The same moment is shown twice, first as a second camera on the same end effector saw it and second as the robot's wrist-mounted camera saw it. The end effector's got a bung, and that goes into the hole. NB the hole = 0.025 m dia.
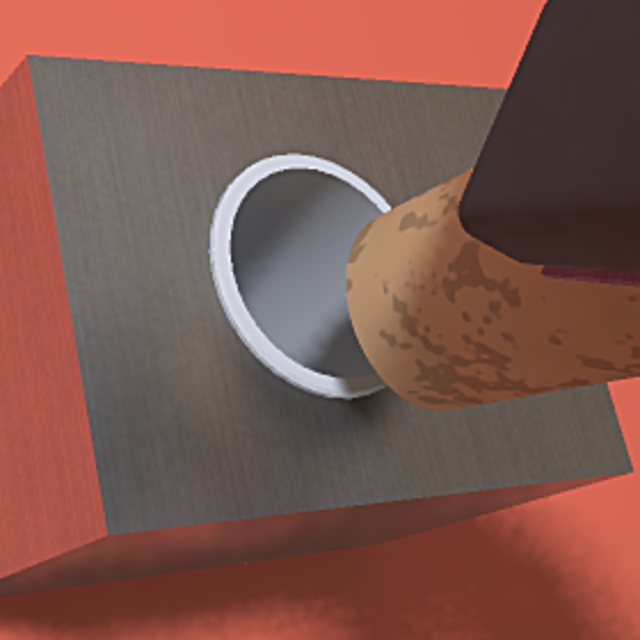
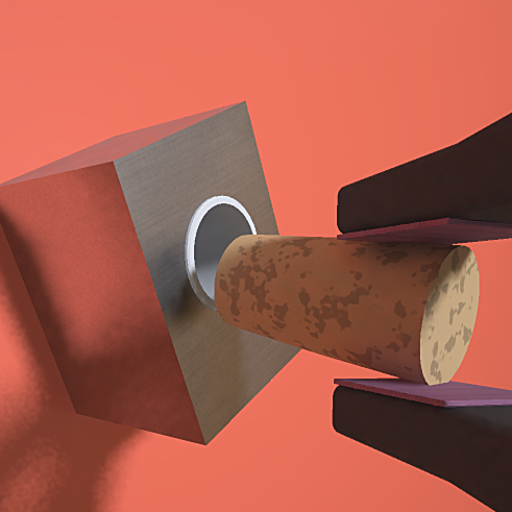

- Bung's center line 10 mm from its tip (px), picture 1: x=494, y=284
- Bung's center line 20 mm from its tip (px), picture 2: x=323, y=294
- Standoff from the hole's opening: 9.0 mm
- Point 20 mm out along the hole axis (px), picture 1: x=441, y=202
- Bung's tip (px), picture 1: x=420, y=309
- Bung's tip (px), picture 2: x=243, y=280
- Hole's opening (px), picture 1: x=326, y=270
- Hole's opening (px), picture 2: x=226, y=254
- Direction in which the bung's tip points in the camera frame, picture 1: [-0.57, 0.32, 0.76]
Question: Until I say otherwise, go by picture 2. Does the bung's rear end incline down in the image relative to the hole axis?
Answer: Yes
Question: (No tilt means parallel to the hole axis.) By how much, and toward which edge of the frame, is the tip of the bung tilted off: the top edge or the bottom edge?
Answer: 9° toward the top edge
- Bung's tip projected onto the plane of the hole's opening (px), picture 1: x=369, y=334
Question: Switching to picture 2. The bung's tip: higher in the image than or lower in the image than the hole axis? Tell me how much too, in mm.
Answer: 6.5 mm lower
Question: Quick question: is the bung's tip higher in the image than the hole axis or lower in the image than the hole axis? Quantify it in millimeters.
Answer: 6.5 mm lower
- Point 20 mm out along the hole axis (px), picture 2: x=299, y=250
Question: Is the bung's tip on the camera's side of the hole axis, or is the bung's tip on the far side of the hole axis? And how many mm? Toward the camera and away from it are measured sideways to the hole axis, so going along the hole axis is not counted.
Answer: 5.6 mm to the camera's side
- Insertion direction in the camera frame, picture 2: [-0.67, -0.01, 0.74]
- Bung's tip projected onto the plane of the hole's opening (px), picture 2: x=212, y=281
